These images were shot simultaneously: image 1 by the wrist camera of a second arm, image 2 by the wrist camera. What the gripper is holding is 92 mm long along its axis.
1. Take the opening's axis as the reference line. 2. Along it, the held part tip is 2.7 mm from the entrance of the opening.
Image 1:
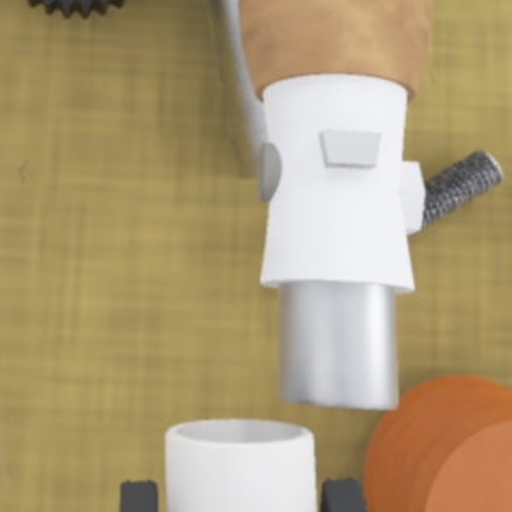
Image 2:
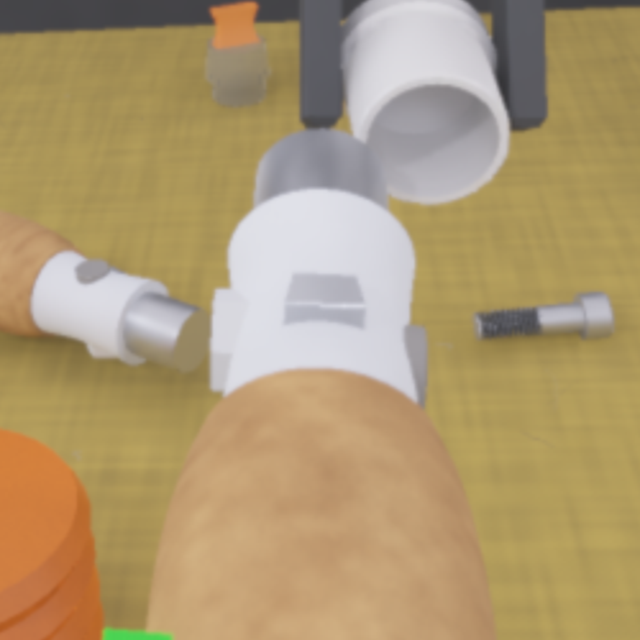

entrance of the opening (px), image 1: [238, 431]
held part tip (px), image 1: [337, 405]
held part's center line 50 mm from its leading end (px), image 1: [333, 74]
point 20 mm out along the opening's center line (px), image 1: [234, 282]
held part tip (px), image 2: [321, 178]
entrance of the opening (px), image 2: [432, 141]
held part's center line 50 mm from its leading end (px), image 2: [319, 479]
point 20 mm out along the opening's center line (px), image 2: [455, 229]
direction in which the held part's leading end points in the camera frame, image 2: [0.10, -0.52, 0.85]
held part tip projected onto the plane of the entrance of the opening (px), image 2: [319, 166]
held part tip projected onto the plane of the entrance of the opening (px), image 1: [338, 425]
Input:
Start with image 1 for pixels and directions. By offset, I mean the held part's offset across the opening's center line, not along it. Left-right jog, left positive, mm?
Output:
14 mm
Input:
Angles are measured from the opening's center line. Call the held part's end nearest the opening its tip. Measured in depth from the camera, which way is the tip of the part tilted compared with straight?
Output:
Toward the camera
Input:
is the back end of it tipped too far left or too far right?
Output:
right
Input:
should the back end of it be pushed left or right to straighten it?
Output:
left
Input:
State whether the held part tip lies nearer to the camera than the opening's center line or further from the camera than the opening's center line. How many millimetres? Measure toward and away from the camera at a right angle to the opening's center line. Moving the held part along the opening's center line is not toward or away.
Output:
further, 6 mm
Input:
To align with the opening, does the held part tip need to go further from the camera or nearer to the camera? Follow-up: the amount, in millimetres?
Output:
nearer, 6 mm
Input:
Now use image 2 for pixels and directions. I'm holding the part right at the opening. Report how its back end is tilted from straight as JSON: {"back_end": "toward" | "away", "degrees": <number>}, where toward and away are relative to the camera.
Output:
{"back_end": "away", "degrees": 5}
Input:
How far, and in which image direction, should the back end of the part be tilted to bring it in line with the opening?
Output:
5° to the right
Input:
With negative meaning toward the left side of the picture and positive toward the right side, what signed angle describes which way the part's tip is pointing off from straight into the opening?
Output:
+5°
